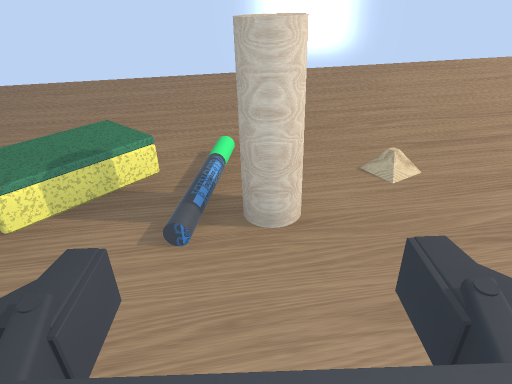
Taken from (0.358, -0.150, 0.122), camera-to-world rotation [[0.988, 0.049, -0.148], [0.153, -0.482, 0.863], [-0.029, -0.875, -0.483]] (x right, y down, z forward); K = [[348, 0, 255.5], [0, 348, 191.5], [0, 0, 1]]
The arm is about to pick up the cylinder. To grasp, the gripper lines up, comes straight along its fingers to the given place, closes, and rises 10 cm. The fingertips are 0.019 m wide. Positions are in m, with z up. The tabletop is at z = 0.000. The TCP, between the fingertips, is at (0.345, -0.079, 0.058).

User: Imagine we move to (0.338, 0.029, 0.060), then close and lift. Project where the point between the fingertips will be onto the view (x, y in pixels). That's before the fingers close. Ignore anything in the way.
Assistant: (274, 130)

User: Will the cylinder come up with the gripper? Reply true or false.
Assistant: false
